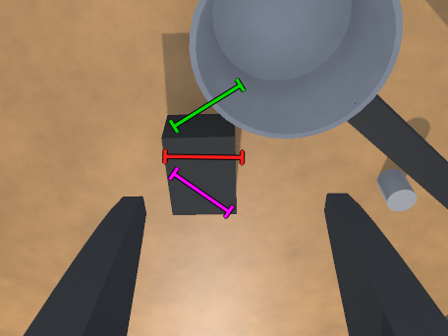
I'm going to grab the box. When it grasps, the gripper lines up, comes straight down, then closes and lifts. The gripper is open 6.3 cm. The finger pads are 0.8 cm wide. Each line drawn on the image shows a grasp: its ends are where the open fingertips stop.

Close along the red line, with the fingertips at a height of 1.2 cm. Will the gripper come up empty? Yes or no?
No
